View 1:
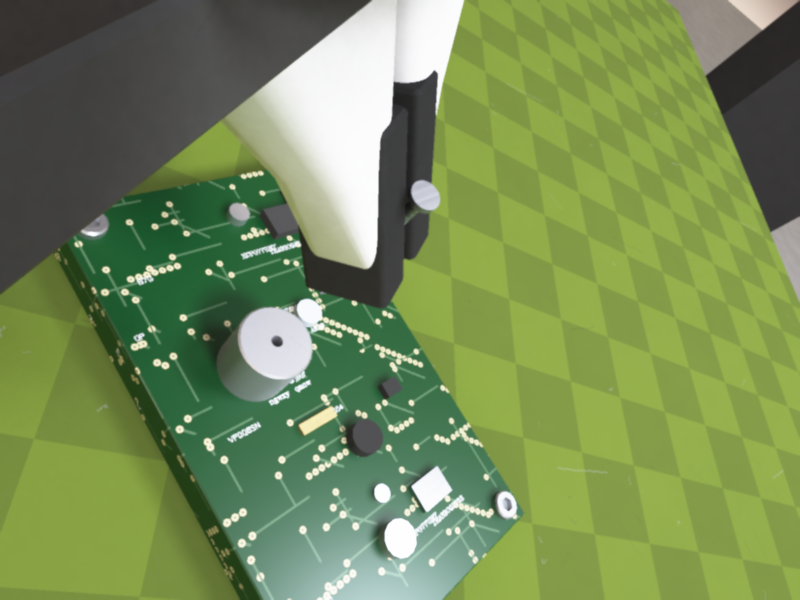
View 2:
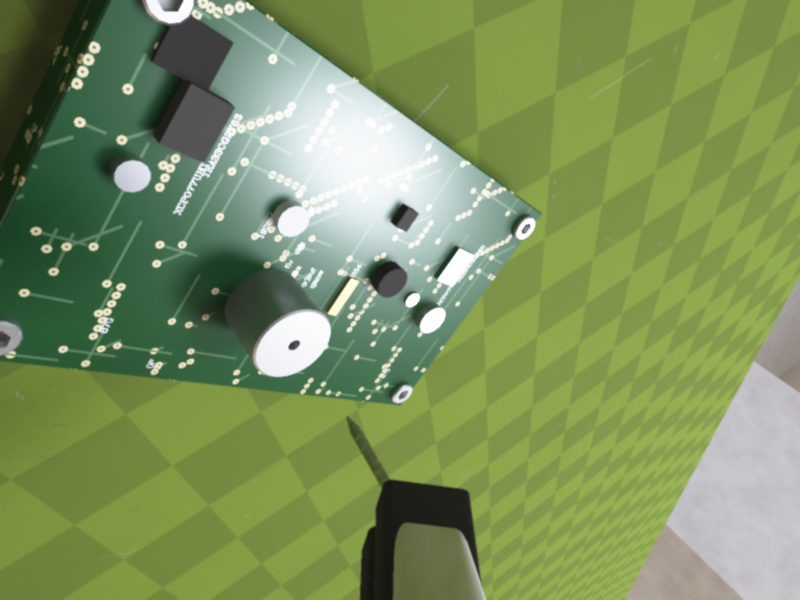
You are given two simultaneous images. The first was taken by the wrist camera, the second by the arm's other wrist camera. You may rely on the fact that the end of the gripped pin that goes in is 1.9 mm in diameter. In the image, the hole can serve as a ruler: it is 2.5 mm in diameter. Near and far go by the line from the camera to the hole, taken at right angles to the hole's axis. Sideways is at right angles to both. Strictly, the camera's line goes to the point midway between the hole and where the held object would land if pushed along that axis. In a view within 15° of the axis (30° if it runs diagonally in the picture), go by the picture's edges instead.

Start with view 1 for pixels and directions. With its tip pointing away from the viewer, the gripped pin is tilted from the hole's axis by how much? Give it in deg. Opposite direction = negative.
11
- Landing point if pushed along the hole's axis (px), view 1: (278, 338)
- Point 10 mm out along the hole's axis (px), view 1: (297, 319)
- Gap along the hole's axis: 19.7 mm
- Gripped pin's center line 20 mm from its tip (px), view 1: (367, 249)
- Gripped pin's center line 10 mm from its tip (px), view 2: (376, 468)
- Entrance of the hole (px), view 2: (294, 345)
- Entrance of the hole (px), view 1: (277, 341)
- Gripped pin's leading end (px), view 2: (347, 416)
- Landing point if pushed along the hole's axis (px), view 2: (293, 342)
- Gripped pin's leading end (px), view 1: (320, 293)

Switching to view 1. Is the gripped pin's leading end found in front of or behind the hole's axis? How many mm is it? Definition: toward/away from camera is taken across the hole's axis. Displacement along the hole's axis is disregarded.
Behind, 0.6 mm
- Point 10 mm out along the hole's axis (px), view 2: (319, 380)
